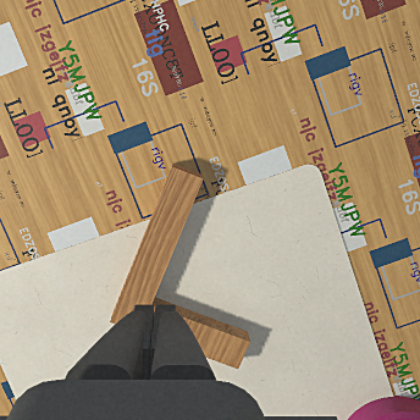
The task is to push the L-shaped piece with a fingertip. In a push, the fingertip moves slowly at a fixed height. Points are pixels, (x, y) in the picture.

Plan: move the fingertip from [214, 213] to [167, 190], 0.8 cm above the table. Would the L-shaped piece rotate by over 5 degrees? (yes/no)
yes
